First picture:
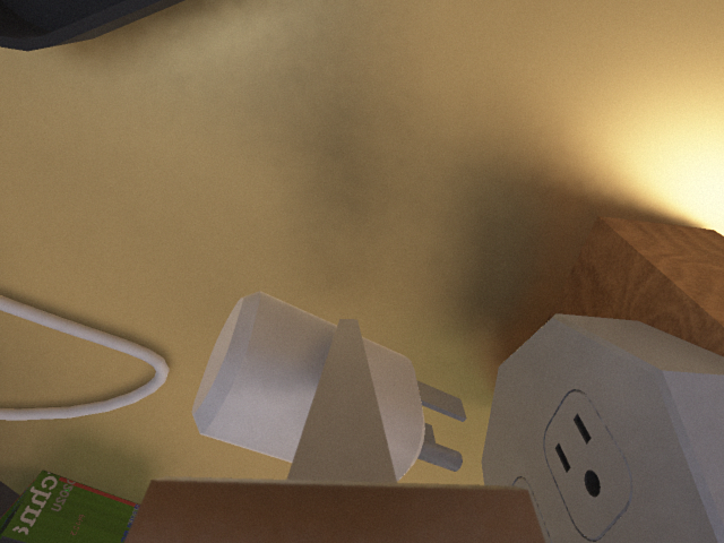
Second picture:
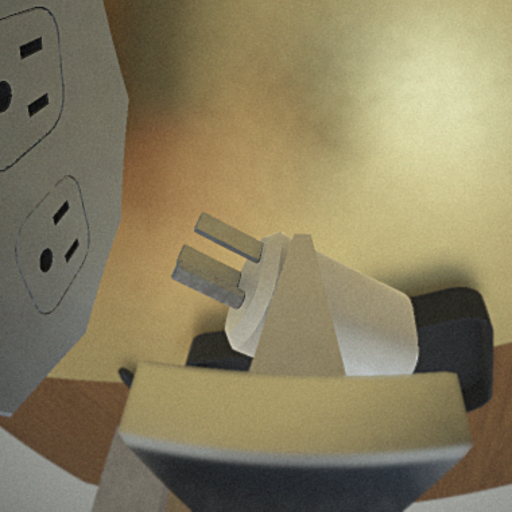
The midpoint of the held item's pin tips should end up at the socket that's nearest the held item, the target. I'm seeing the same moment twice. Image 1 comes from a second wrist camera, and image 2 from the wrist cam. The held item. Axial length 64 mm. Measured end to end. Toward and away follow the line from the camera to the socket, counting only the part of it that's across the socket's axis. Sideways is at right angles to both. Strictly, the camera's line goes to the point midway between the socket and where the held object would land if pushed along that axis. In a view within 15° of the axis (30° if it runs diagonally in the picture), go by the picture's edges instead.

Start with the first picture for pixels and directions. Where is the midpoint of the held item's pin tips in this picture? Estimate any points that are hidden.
[452, 441]
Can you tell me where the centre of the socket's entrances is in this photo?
[580, 461]
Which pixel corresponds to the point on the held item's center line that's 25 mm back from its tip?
[372, 410]
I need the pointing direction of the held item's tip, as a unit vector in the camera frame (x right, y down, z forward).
[0.84, 0.43, 0.33]
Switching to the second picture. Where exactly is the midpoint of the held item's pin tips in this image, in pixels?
[182, 251]
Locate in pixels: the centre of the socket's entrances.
[57, 244]
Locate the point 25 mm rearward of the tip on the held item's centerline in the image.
[273, 296]
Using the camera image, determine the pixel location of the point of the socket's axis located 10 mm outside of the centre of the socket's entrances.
[90, 252]
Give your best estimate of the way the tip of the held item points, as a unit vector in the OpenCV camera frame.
[-0.84, -0.47, -0.26]
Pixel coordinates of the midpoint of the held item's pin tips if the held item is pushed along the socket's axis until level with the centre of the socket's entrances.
[64, 228]
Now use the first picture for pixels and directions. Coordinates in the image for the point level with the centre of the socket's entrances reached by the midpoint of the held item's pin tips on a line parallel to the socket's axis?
[570, 447]
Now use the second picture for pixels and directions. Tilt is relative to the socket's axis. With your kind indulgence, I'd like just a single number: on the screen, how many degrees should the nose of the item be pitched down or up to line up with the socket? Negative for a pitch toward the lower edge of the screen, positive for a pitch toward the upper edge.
-17°
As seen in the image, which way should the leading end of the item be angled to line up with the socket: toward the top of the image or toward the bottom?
bottom
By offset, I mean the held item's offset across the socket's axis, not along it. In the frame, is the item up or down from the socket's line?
It's up from the line in the frame.
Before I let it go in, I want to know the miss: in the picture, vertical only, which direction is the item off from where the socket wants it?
Up
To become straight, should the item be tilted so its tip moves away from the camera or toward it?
It should be tilted so its tip moves away from the camera.
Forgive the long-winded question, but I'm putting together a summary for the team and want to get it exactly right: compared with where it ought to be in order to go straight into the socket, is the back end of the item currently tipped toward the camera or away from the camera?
Away
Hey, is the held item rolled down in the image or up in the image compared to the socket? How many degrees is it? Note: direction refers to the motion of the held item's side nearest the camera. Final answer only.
0°
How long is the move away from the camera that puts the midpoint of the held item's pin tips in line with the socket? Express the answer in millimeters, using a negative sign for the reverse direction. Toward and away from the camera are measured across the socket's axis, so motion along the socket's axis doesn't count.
-2.4
